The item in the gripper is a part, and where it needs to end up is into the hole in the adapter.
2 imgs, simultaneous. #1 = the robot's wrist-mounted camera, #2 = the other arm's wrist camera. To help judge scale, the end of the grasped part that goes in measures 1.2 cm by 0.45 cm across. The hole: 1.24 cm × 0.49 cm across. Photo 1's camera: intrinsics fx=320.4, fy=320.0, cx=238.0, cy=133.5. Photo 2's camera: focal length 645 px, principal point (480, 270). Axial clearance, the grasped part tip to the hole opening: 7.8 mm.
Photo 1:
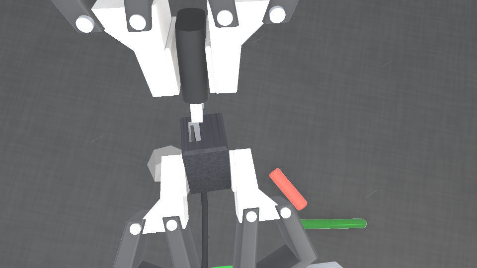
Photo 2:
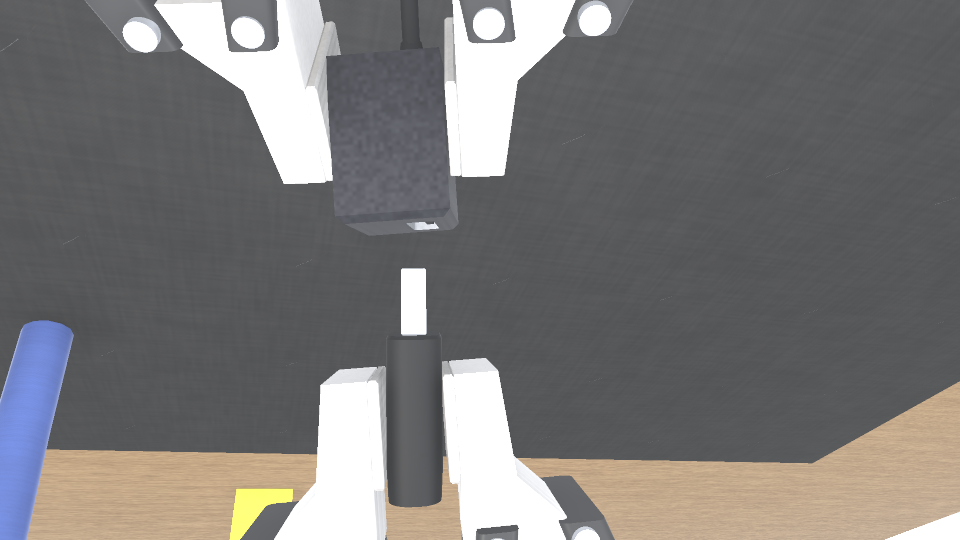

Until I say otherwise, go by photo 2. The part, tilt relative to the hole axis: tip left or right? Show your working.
Tip at (413, 269)
30 mm back along its center line: (415, 430)
If it were straight, that would be at (424, 429)
The difference has a component of 9.6 px left
At about 5.39 px/mm, that's 9.6 / 5.39 = 1.8 mm
Its rear end leans asin(1.8 / 30) = 3° that way, so its tip points right
Answer: right
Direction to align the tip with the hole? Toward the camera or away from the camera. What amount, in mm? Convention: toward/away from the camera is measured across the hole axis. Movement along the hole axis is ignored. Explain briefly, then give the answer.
Photo 2: tip at (413, 269), hole at (423, 225)
Photo 1: tip at (197, 113), hole at (194, 131)
Let g be the gap along the axis, d the offset away from photo 2's camera, and s the offset to the right in photo 2
s ≈ -2.3 mm
In photo 2 it looks 8.1 mm out along the axis: 0.99 g + 0.12 d = 8.1
In photo 1 it looks 7.2 mm out along the axis: 0.72 g + 0.68 d + 0.12 s = 7.2
Solving: g = 7.9 mm, d = 2.7 mm
Answer: toward, 2.7 mm
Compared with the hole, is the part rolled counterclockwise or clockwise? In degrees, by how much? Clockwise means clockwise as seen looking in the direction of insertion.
clockwise, 6°
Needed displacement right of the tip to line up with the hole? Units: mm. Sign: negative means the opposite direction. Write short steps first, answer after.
Tip at (413, 269), hole at (423, 225)
Gap along the axis ≈ 7.8 mm
Pushed straight in, it lands at (411, 228)
Its miss has a component of 12.5 px left
Scale that way ≈ 5.36 px/mm
Offset = 12.5 / 5.36 = 2.3 mm
Answer: 2.3
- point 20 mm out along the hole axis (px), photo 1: (187, 94)
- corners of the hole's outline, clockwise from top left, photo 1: (188, 122), (198, 121), (200, 140), (189, 142)
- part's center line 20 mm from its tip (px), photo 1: (194, 73)
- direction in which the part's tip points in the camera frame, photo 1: [-0.03, 0.71, 0.70]
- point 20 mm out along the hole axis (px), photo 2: (430, 334)
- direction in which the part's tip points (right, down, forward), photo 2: [-0.01, -1.00, 0.04]
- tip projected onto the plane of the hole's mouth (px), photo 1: (199, 126)
